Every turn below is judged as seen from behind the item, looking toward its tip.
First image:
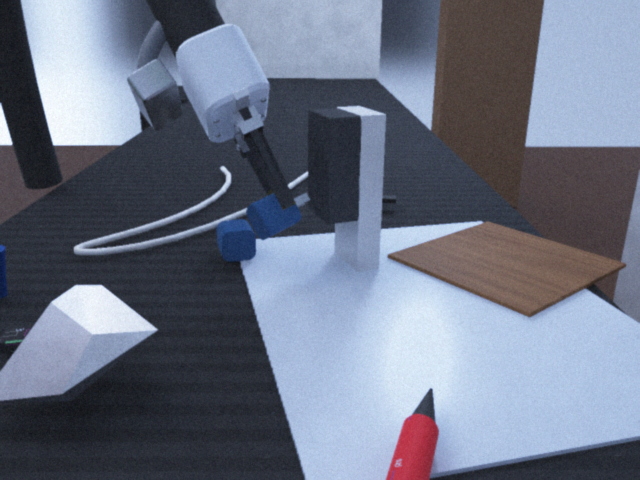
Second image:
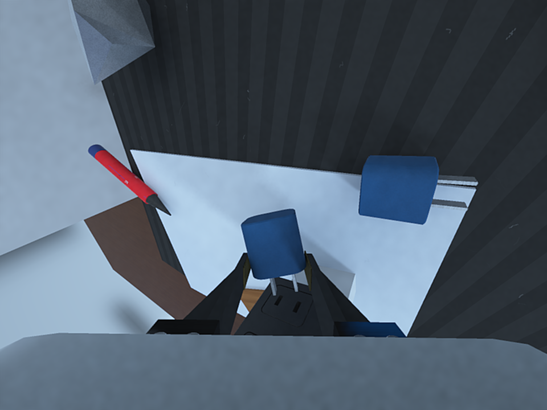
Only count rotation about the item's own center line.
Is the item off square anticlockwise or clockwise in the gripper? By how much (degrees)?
Clockwise, 3 deg
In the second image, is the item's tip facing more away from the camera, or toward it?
Away
